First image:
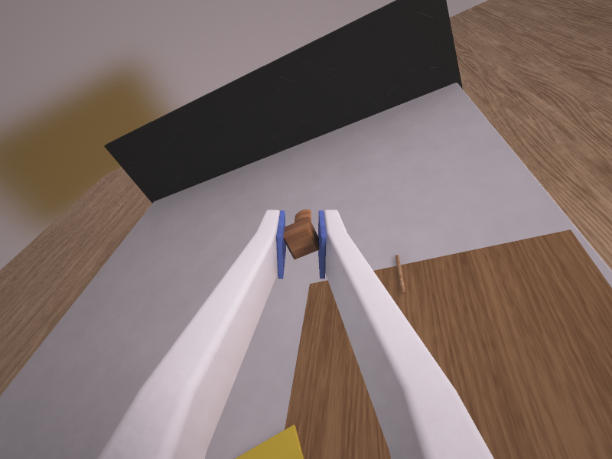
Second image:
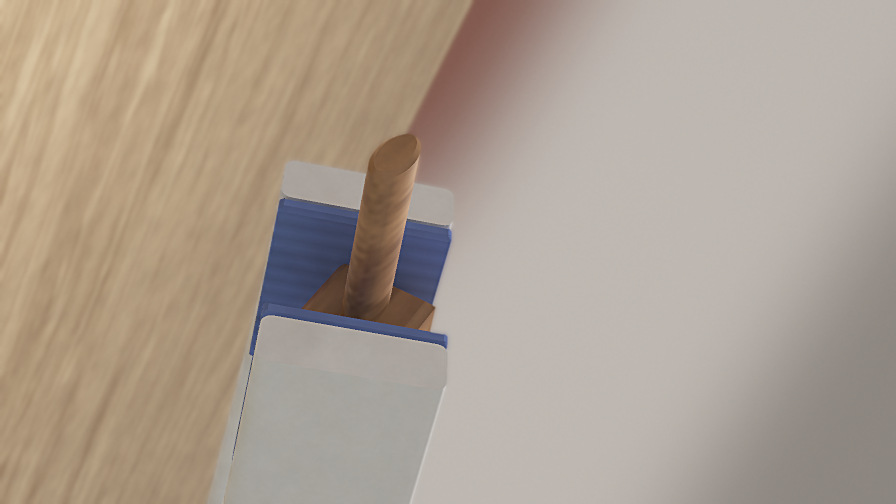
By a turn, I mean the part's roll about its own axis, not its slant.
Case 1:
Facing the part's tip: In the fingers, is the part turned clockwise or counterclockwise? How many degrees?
25 degrees clockwise
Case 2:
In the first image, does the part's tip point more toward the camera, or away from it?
Away
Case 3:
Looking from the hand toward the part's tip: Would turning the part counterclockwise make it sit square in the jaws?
No
